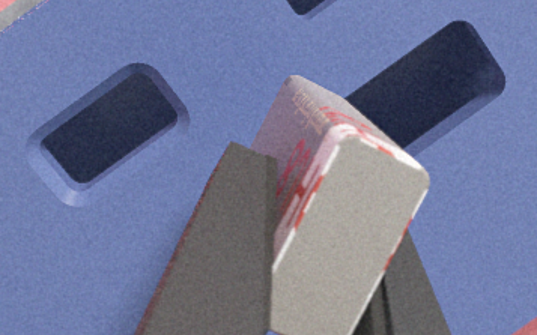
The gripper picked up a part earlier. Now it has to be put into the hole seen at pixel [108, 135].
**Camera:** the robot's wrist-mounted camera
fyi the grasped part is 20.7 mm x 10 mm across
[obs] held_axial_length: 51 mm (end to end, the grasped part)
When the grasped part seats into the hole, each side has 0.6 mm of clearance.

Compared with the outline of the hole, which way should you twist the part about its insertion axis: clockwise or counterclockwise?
Twist it clockwise.
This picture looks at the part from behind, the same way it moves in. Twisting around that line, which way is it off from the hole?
Counterclockwise.
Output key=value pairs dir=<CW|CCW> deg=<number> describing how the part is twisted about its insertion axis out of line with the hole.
dir=CCW deg=27
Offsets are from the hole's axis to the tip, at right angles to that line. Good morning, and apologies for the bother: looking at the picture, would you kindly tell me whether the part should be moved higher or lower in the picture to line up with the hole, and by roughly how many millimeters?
Lower, by 3 mm
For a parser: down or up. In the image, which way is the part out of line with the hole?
up
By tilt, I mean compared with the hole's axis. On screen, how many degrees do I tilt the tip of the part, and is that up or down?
4°, up
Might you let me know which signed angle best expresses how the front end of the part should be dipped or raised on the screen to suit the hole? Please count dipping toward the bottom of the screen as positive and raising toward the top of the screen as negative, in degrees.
-4°
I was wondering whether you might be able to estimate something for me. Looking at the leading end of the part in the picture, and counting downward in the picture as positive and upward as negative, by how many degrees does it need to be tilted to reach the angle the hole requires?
-4°
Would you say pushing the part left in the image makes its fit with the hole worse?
No
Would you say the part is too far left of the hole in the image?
No
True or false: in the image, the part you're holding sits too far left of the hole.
False
